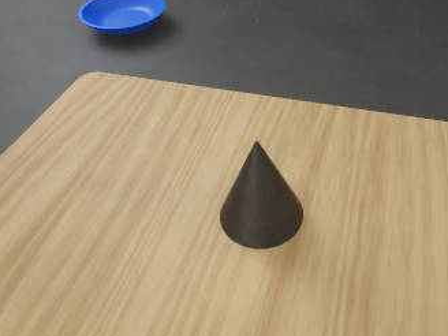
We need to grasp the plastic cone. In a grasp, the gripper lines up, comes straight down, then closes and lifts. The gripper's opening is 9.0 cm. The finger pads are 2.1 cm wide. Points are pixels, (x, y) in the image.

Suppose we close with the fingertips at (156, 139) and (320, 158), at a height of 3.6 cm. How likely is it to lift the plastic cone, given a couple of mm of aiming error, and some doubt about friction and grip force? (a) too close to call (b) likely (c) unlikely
a
